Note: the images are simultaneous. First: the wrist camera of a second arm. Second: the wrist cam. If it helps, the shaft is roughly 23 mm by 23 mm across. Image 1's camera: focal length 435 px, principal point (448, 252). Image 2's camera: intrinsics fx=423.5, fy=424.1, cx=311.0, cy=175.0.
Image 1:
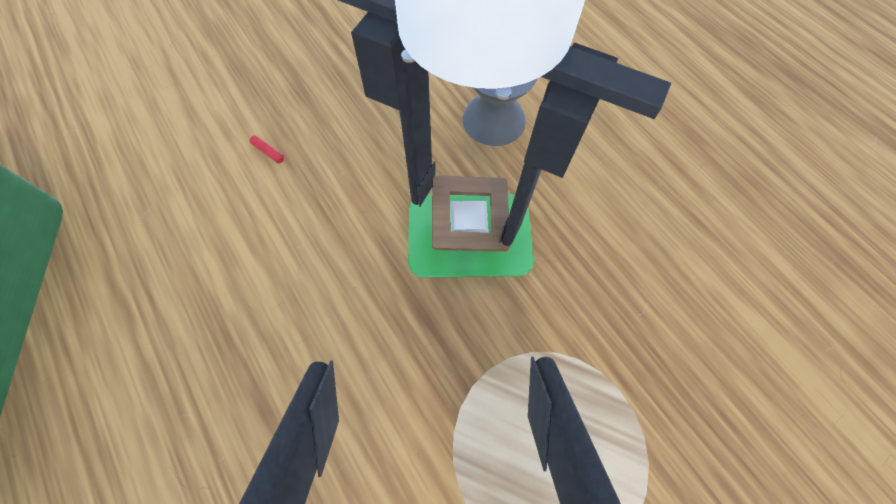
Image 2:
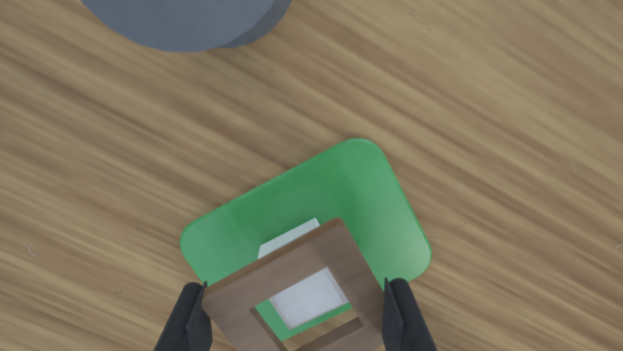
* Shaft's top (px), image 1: (469, 215)
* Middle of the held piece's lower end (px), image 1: (469, 214)
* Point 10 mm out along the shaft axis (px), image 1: (470, 207)
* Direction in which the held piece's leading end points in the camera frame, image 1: [-0.10, 0.28, 0.96]
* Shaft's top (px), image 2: (303, 292)
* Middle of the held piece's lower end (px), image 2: (306, 307)
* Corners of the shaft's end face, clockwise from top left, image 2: (262, 283), (315, 256), (343, 302), (291, 327)
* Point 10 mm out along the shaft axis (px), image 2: (303, 312)
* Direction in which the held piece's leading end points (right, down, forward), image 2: [-0.16, -0.37, 0.92]
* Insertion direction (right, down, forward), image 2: [-0.02, -0.31, 0.95]
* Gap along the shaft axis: 4.9 mm
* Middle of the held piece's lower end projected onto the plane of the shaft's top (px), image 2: (305, 297)
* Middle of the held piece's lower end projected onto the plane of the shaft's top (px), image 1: (469, 218)
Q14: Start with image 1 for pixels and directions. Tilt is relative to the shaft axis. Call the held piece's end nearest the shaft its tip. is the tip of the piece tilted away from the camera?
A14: yes
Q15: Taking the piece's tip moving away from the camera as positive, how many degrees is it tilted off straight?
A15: 6°
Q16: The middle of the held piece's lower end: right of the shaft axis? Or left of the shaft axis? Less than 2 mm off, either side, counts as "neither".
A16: neither
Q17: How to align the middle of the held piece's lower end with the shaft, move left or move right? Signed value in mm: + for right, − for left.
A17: -0.2
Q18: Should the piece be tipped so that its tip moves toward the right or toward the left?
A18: Its tip should move toward the right.
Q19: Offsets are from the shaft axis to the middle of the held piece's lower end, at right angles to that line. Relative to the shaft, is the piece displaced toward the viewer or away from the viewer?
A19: Toward the viewer
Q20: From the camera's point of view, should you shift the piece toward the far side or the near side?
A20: The far side
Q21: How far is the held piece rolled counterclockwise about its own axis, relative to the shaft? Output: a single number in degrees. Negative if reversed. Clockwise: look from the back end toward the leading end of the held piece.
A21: -1
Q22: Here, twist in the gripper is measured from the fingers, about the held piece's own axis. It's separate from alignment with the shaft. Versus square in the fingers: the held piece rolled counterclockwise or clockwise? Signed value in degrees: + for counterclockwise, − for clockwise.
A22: 27
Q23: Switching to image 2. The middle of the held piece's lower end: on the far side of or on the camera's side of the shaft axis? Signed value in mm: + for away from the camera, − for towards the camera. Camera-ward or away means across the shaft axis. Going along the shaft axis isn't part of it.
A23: 1.8
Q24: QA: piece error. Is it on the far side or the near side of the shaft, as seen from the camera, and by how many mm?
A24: Far side, 1.8 mm
